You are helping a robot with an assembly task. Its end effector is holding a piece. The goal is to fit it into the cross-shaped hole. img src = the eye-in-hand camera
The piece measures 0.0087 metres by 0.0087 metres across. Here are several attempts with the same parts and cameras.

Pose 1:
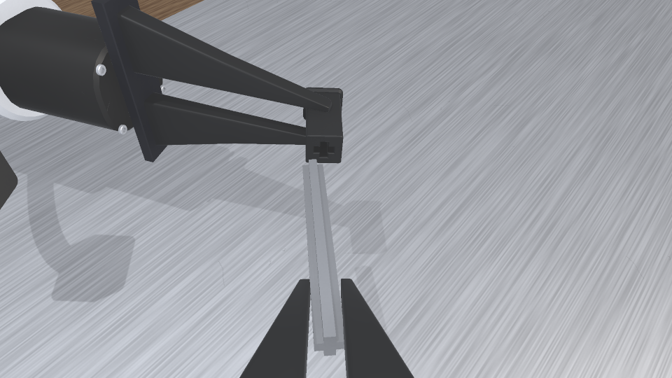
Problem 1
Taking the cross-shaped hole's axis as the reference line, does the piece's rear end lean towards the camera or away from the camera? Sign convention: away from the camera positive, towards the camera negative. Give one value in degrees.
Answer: -9
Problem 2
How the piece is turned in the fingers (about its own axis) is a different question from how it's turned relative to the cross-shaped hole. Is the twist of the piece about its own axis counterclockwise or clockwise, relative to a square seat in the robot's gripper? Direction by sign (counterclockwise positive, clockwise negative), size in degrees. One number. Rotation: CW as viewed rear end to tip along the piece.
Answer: 0
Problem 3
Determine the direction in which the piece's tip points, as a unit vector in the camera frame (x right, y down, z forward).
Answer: [-0.10, -0.60, 0.79]
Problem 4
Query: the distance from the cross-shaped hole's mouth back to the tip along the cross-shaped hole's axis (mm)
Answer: 9.9 mm

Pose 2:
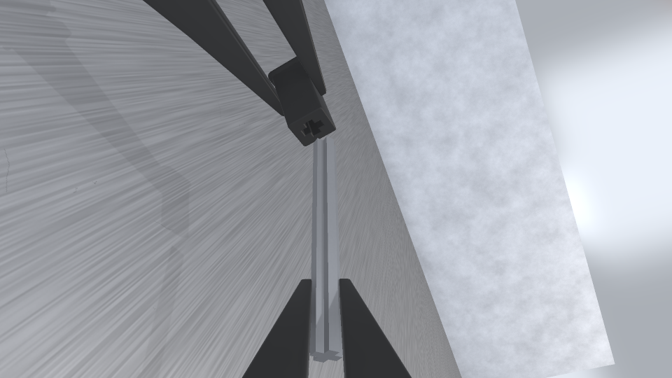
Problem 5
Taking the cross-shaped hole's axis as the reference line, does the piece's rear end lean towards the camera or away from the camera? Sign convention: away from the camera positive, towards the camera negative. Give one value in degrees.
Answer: -7
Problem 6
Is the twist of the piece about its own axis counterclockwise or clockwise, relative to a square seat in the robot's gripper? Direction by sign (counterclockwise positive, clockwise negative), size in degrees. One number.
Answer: -31
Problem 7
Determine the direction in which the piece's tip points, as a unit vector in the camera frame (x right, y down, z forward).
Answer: [-0.02, -0.75, 0.66]
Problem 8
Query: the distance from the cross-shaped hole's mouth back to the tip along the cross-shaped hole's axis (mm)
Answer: 9.6 mm

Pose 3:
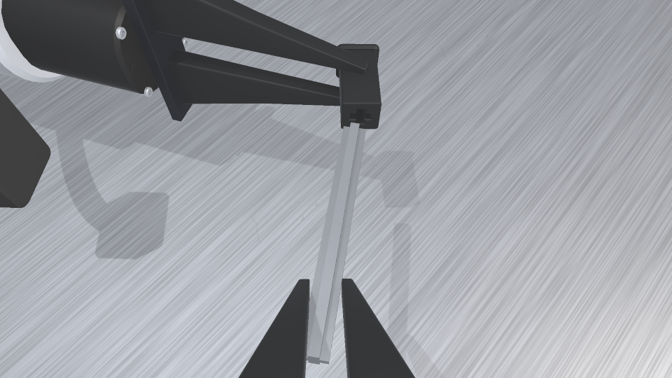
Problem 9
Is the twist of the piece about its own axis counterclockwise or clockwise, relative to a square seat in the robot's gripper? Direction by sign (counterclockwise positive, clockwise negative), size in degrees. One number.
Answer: 0
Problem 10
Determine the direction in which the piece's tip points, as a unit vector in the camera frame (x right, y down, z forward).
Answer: [0.16, -0.83, 0.54]
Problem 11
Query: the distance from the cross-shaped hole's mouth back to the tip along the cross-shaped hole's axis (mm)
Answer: 12.8 mm

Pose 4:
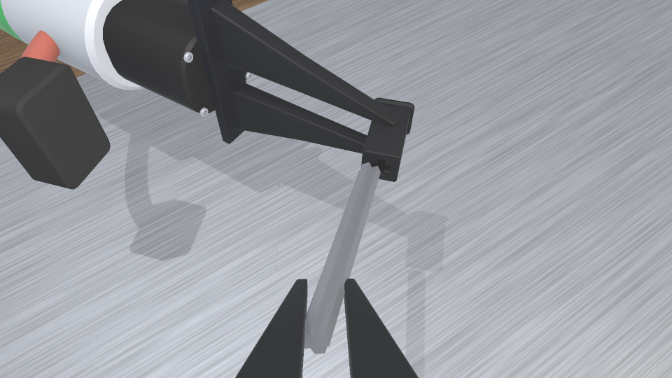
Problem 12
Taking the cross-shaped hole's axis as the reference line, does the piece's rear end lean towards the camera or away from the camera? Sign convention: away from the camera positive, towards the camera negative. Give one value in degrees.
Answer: -13
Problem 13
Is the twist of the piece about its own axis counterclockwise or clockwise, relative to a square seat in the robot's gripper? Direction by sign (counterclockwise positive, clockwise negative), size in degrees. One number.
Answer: 27
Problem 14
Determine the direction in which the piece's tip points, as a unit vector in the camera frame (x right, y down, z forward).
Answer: [0.24, -0.58, 0.78]
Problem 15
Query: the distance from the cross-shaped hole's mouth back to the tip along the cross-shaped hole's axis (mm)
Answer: 3.6 mm

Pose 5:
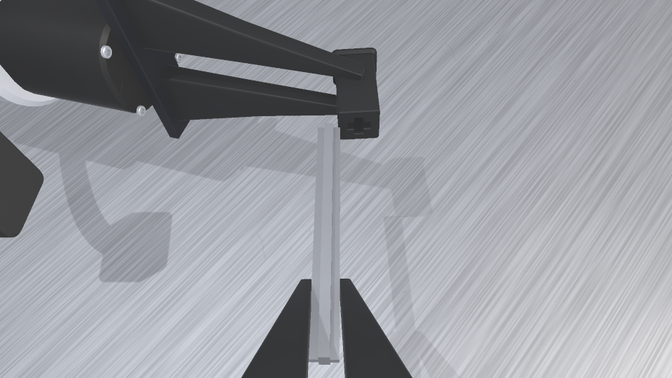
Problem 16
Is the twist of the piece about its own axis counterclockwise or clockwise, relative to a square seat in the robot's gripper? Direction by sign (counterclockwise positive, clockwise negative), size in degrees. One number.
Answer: 1
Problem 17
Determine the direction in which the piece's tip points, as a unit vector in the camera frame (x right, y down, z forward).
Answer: [0.01, -0.83, 0.56]
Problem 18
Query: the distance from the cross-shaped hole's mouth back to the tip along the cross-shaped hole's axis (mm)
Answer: 0.3 mm

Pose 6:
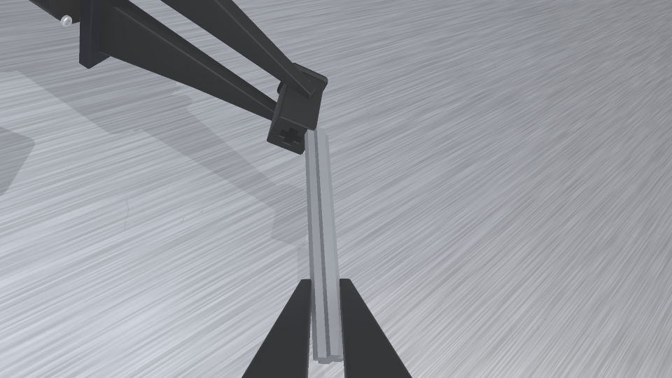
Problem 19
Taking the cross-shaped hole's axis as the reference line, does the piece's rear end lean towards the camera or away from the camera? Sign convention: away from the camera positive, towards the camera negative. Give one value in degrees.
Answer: 2
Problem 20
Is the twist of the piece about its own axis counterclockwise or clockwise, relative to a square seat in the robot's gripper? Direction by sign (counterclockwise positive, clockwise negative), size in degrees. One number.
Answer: -24
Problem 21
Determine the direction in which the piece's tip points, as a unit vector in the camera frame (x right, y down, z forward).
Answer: [-0.07, -0.81, 0.59]
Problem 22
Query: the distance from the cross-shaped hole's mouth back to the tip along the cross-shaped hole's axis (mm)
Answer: 1.8 mm

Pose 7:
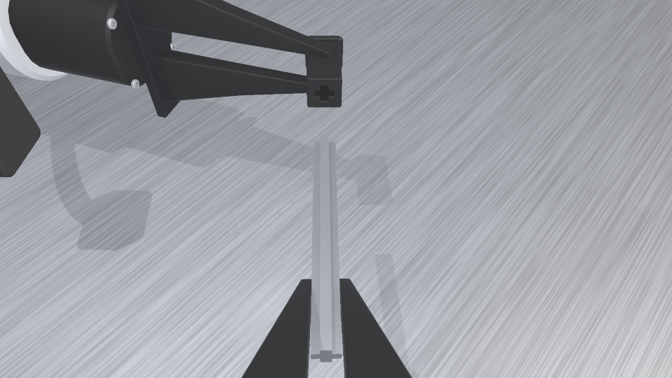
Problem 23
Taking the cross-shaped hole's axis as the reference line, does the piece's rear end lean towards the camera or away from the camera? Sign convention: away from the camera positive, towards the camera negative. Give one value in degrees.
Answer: 0
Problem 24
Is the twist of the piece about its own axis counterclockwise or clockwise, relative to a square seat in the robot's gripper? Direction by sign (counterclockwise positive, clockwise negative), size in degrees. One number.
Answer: 0
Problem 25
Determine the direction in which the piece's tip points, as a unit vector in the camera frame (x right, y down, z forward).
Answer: [-0.02, -0.75, 0.66]
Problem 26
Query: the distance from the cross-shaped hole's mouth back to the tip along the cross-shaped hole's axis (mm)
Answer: 34.3 mm

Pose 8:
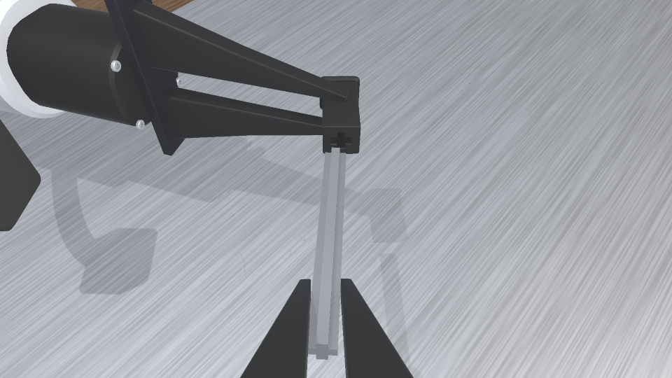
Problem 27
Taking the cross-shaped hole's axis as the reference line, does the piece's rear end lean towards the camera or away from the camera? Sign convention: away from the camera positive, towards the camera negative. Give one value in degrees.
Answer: -6
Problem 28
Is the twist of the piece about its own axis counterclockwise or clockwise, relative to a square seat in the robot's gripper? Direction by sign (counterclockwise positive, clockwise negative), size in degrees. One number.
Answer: 0
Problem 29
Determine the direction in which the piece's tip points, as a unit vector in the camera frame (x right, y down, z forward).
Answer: [0.04, -0.68, 0.73]
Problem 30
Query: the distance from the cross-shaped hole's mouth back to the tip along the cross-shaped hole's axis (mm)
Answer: 9.3 mm
